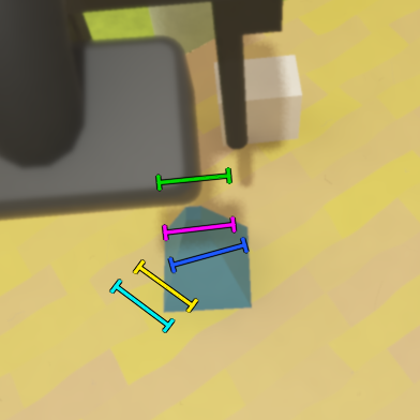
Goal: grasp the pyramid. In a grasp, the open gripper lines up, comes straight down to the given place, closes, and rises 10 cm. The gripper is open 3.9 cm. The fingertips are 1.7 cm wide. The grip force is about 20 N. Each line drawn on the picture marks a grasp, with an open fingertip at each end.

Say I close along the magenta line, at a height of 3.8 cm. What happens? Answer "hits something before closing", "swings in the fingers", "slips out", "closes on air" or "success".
success
